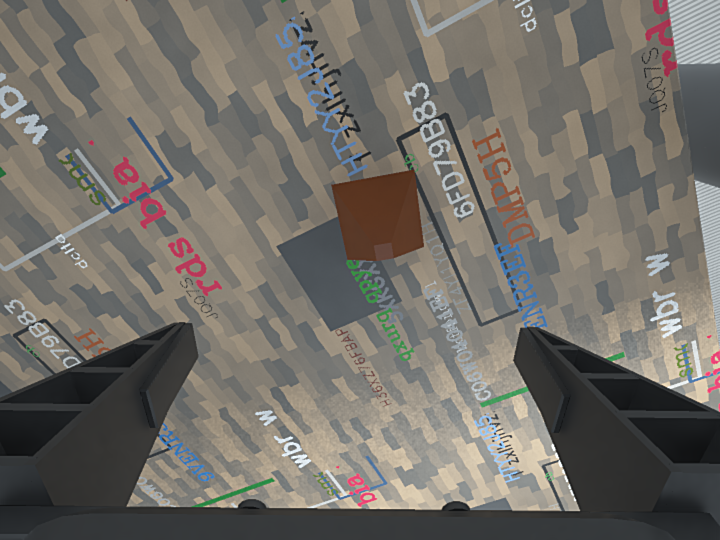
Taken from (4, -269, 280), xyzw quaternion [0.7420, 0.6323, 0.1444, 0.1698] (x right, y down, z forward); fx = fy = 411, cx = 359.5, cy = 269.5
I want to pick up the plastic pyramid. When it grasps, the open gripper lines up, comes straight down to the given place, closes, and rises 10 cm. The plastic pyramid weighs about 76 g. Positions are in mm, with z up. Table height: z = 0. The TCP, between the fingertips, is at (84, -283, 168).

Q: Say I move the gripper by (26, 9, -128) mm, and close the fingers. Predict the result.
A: It's held firmly, and lifts cleanly.

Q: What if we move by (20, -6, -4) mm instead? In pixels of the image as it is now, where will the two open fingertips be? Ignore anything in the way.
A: (202, 379) and (495, 383)

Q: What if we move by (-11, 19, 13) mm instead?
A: (228, 326) and (598, 331)

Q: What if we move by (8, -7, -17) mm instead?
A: (202, 332) and (483, 335)

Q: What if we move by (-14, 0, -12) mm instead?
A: (195, 286) and (504, 290)
